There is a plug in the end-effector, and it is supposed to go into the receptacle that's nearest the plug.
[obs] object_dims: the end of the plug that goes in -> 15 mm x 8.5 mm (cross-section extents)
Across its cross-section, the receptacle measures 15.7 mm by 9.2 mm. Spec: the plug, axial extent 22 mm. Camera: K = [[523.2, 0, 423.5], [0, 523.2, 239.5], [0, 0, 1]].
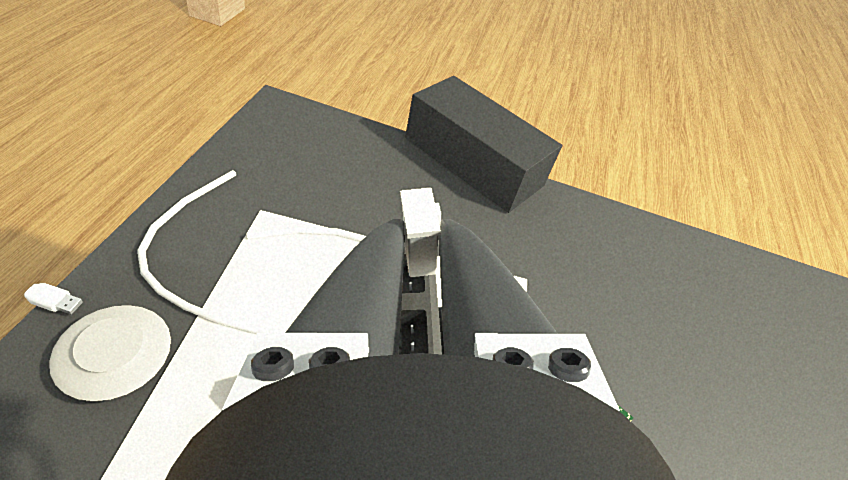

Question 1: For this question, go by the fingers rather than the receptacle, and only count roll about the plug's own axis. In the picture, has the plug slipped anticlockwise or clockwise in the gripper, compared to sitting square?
anticlockwise
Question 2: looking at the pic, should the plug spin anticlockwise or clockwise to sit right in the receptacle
clockwise
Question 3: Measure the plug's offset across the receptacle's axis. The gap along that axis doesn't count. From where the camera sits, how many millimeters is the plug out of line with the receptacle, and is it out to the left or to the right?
3 mm, to the right
